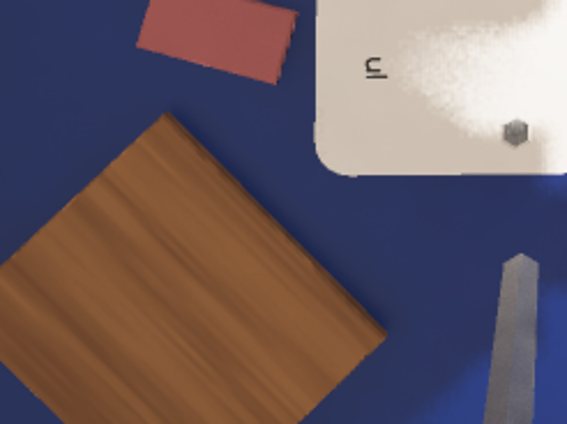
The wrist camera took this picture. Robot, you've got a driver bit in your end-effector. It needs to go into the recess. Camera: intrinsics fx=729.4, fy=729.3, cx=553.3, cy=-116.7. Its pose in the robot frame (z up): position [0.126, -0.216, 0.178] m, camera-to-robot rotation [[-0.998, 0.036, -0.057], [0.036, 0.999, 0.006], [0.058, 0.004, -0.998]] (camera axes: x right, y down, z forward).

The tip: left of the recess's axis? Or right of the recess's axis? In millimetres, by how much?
Right, 0.4 mm

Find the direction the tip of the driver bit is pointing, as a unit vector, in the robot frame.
[-0.06, 0.01, -1.00]

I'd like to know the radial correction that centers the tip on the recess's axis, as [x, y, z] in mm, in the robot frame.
[0.4, -1.1, 0.0]

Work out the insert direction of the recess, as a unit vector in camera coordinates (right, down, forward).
[-0.06, 0.00, 1.00]

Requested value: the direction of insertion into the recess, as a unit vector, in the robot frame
[0.00, 0.00, -1.00]

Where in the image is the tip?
[521, 271]

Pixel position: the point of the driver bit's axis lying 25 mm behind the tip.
[511, 385]

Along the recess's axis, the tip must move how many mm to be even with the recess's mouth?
57.0 mm

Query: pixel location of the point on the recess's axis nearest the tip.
[518, 264]

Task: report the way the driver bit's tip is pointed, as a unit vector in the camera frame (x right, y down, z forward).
[0.00, 0.00, 1.00]

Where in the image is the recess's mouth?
[516, 133]

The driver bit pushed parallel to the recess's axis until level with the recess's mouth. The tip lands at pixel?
[518, 138]

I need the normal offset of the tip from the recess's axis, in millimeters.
1.1 mm
